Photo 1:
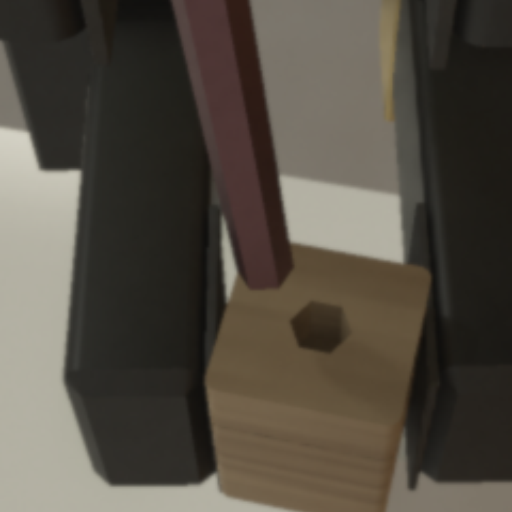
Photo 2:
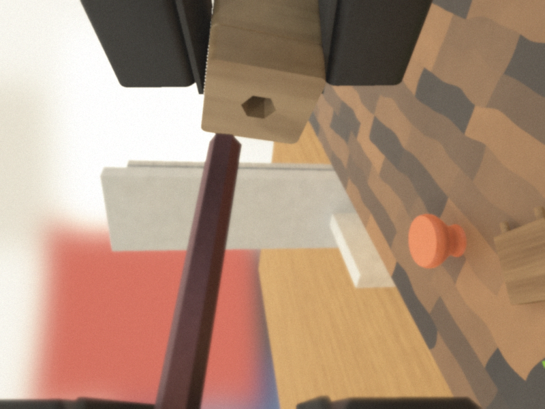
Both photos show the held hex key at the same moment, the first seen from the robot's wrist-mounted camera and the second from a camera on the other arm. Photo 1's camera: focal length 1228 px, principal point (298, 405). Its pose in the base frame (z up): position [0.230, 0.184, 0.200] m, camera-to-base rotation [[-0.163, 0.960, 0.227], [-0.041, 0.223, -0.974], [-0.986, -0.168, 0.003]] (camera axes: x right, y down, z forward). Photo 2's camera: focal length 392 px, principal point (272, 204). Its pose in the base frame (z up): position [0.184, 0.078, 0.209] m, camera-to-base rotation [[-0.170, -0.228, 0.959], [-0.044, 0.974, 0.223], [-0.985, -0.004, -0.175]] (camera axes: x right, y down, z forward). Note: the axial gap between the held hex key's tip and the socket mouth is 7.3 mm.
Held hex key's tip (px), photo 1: (265, 270)
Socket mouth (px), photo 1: (320, 326)
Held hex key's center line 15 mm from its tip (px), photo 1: (241, 152)
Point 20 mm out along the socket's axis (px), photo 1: (325, 187)
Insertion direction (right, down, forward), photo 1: [0.00, 0.46, 0.89]
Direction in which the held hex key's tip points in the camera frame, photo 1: [0.09, 0.47, 0.88]
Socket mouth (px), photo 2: (258, 107)
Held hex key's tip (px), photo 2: (225, 141)
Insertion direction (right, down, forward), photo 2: [0.00, -0.89, 0.46]
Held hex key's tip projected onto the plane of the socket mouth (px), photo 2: (228, 102)
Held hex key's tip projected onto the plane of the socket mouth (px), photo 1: (267, 316)
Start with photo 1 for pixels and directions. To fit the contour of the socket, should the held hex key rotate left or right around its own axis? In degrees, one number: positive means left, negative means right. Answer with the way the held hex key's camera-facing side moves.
12
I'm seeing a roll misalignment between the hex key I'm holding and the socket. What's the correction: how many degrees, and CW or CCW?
12° CW
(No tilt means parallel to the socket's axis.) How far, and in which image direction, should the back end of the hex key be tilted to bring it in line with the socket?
5° to the right
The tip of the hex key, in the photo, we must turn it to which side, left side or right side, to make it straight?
left
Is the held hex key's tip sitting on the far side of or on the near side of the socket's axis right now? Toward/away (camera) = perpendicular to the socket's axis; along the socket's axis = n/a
Far side
